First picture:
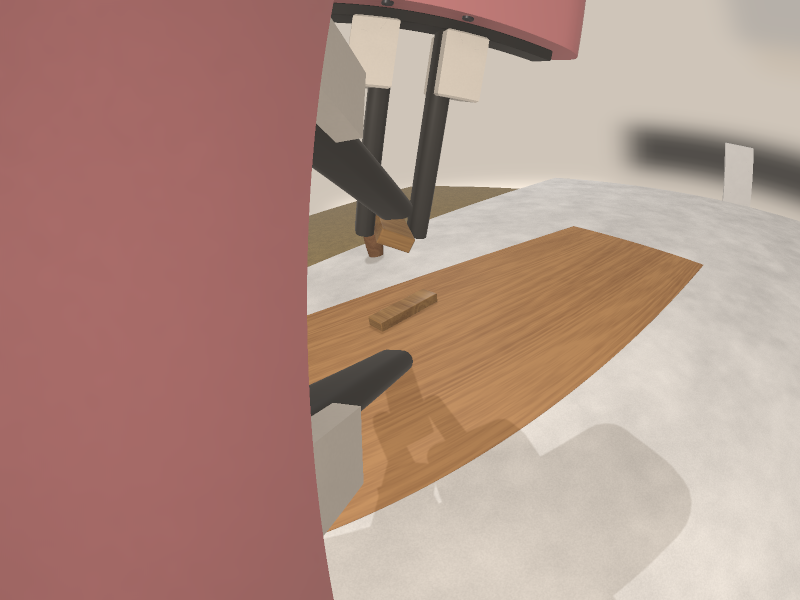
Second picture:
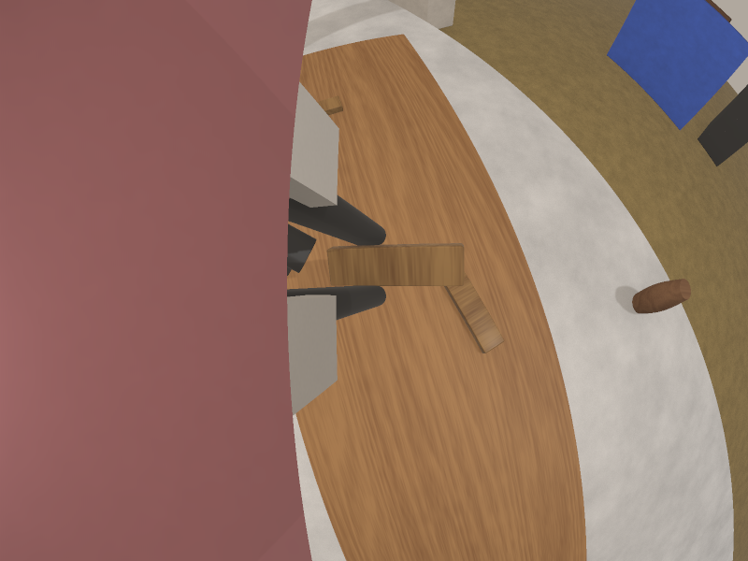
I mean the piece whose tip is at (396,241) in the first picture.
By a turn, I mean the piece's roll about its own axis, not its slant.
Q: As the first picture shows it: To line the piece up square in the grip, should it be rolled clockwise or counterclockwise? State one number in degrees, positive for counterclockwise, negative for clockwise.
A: 17.0

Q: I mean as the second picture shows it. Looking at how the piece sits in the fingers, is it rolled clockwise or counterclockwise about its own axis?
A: counterclockwise
